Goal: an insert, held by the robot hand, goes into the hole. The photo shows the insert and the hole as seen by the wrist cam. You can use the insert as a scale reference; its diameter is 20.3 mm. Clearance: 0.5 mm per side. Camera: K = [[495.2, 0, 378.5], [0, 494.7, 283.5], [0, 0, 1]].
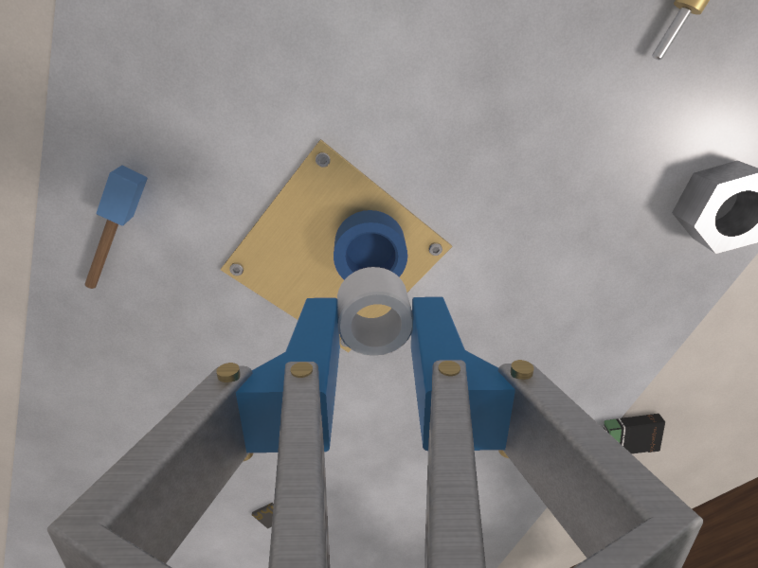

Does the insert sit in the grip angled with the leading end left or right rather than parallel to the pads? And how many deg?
left, 4°
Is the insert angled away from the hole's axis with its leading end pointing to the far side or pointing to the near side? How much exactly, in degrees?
0°
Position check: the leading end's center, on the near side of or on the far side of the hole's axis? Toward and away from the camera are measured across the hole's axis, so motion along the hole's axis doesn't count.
near side
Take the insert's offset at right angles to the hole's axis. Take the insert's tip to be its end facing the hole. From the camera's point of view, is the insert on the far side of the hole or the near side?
The near side
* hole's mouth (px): (370, 257)
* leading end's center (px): (372, 298)
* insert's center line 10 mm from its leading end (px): (375, 316)
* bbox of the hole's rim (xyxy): [345, 234, 395, 279]
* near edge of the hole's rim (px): (369, 234)
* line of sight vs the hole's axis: 25°
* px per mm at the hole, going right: 2.4
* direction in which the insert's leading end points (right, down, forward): [-0.09, -0.47, 0.88]
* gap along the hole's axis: 64.3 mm
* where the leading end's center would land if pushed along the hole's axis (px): (367, 218)
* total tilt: 3°
